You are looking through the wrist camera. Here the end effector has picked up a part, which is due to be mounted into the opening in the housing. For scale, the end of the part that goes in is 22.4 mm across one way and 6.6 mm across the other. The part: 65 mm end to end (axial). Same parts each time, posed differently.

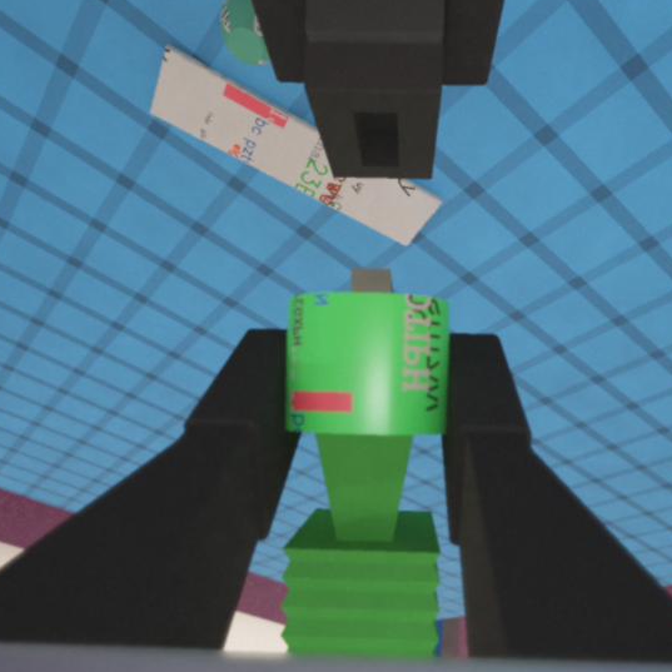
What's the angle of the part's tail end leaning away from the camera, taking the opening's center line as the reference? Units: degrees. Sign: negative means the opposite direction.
0
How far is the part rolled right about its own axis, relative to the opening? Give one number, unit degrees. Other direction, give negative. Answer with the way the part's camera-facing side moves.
0
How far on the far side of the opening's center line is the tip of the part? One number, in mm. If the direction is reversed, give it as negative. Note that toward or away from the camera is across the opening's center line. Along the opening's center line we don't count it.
0
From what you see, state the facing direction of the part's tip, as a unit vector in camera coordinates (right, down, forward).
[0.02, -1.00, 0.01]

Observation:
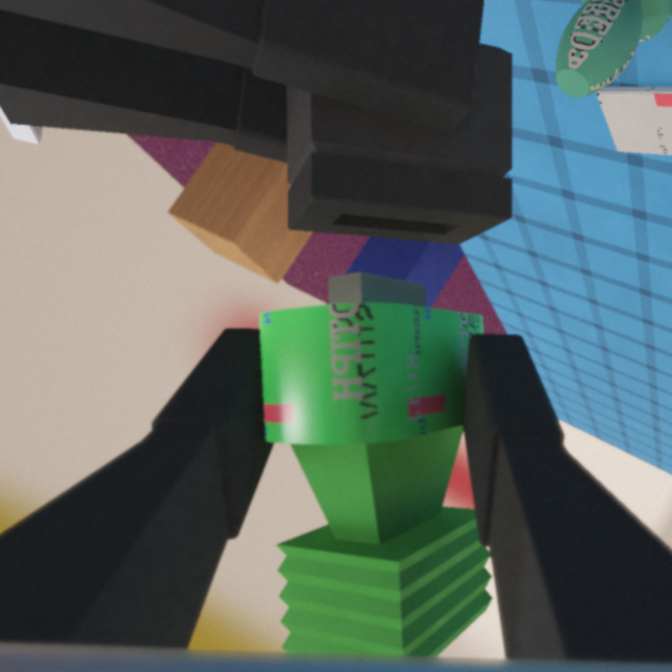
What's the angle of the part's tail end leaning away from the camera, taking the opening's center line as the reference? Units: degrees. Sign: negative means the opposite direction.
2
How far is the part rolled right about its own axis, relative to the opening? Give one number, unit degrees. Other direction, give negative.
39
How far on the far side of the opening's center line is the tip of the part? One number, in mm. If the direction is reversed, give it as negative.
-4
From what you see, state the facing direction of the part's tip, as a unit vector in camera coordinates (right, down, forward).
[-0.04, -1.00, -0.04]

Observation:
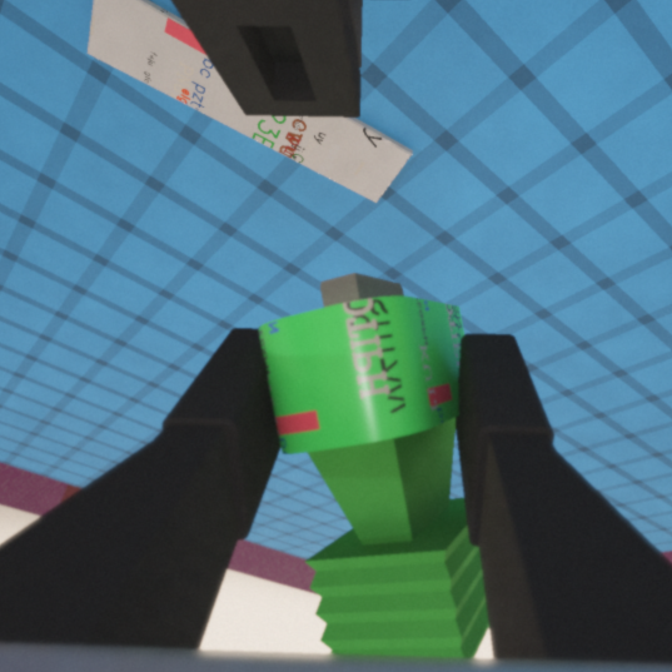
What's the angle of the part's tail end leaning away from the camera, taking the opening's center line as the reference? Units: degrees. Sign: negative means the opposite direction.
-3
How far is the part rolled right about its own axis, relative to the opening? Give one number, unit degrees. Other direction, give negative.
-20
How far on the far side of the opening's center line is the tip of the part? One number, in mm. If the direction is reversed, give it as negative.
15
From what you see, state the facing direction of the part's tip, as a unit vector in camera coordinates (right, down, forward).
[-0.18, -0.98, -0.02]

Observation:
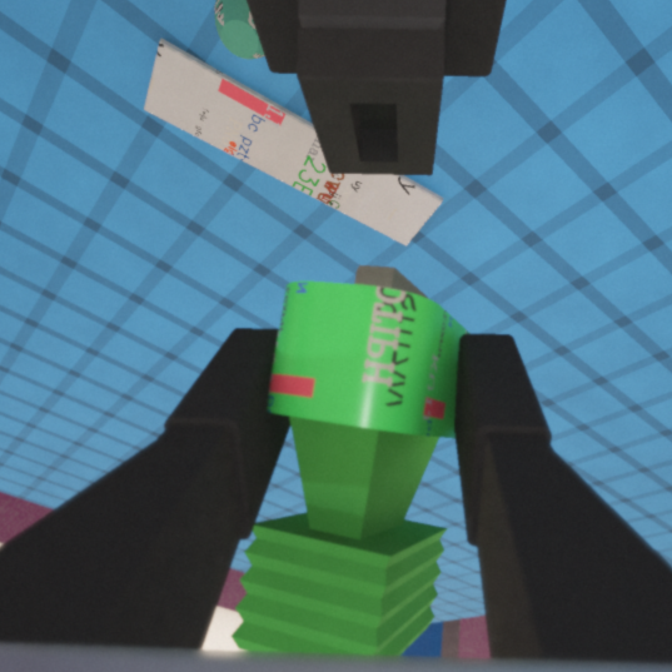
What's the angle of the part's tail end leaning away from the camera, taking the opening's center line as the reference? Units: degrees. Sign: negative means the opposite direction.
-2
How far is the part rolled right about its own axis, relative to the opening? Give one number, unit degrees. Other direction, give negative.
-18
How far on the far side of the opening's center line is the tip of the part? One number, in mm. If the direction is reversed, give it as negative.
6
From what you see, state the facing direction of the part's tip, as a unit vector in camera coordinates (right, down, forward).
[0.15, -0.99, 0.04]

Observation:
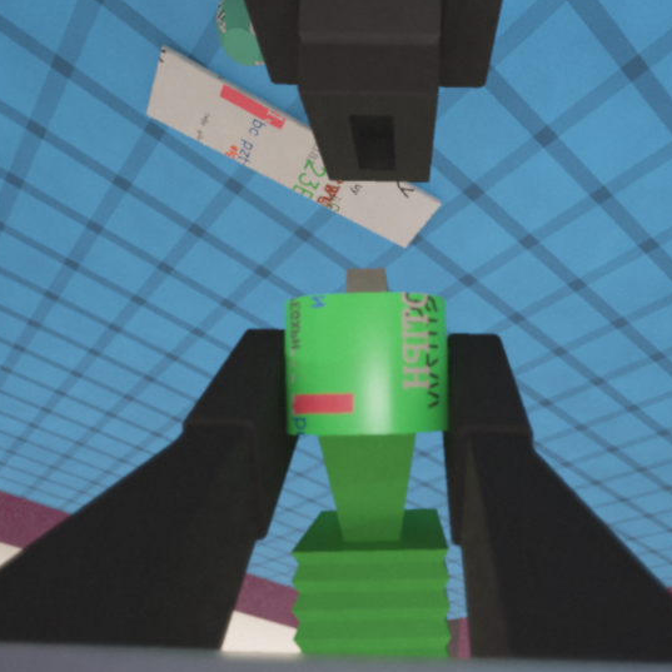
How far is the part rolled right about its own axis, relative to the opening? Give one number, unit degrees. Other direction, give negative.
0
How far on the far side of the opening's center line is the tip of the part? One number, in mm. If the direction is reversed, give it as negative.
2
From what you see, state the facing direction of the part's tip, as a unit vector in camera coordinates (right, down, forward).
[-0.02, -1.00, 0.01]

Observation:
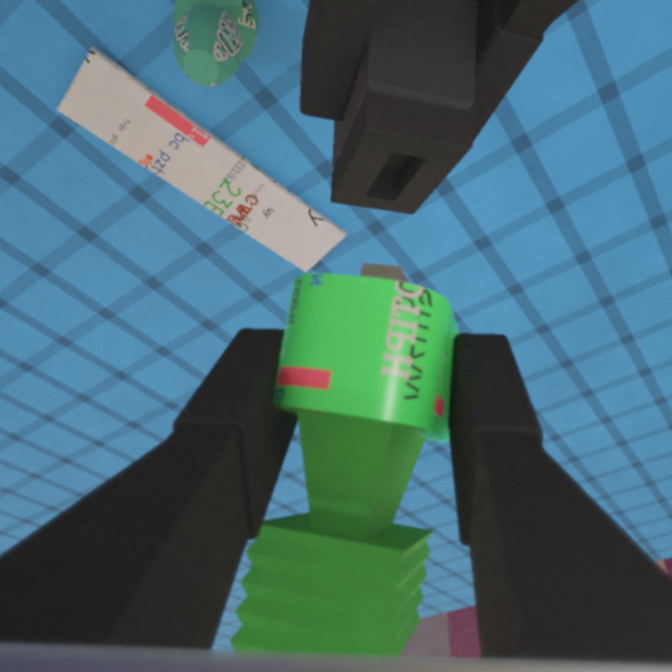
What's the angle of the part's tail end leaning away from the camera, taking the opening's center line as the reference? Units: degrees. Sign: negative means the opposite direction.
-1
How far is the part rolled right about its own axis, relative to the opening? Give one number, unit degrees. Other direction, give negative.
-27
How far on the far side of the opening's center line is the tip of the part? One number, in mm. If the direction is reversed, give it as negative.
-17
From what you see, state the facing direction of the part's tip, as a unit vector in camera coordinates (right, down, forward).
[0.15, -0.98, 0.10]

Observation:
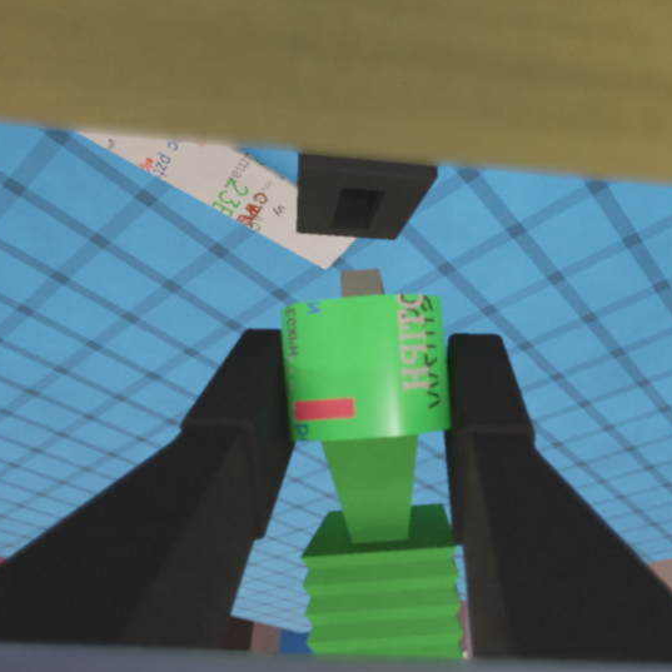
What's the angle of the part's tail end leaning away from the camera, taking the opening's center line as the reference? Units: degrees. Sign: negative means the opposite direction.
1
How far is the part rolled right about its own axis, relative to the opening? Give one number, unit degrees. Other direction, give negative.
-11
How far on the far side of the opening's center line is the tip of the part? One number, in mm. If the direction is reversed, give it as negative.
1
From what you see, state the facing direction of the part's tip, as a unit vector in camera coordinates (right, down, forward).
[-0.07, -1.00, -0.01]

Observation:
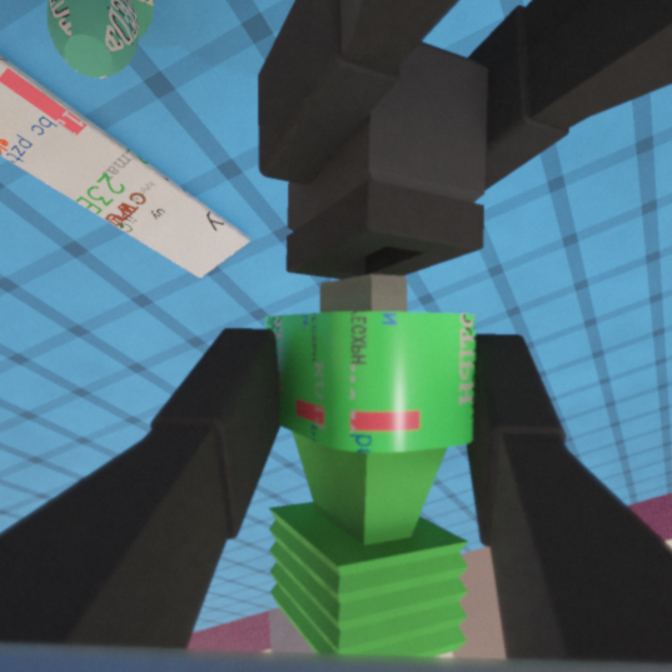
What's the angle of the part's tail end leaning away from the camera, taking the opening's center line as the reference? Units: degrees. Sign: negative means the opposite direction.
6
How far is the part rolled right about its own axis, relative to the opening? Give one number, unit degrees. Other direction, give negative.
0
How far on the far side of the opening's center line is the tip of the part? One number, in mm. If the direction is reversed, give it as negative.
-1
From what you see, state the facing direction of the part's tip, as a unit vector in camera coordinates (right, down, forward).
[0.01, -0.99, -0.11]
